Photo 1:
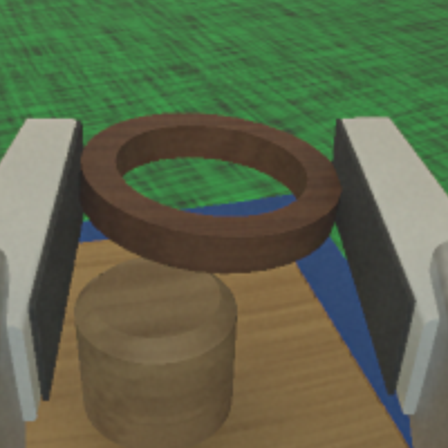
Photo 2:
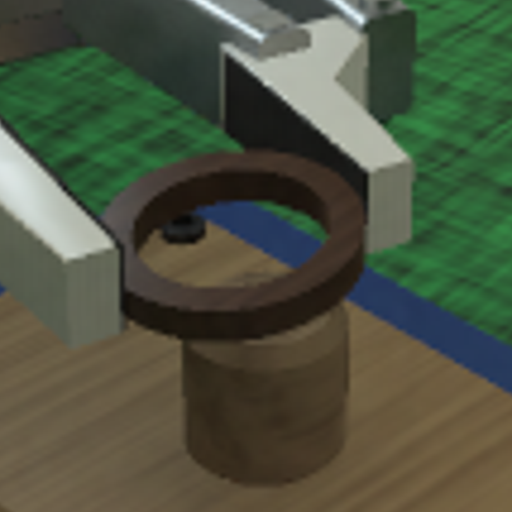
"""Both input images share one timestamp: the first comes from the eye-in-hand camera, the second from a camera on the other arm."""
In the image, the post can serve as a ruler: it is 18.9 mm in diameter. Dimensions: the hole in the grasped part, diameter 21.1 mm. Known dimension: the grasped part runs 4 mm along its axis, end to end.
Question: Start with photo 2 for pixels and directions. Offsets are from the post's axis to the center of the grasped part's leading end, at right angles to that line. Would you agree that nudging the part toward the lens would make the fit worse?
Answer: Yes
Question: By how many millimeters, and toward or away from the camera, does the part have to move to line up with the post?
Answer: 6.2 mm away from the camera.
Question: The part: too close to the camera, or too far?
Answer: Too close
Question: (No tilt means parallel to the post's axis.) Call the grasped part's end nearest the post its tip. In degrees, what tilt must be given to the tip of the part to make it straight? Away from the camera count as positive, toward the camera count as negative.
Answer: -5°
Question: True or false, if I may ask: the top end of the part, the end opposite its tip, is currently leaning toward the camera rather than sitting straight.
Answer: True
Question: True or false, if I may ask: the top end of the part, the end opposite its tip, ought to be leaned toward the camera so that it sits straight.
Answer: False
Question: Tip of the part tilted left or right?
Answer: Right
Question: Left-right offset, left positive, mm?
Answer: 3.4 mm
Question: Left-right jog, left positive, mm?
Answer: -3.4 mm
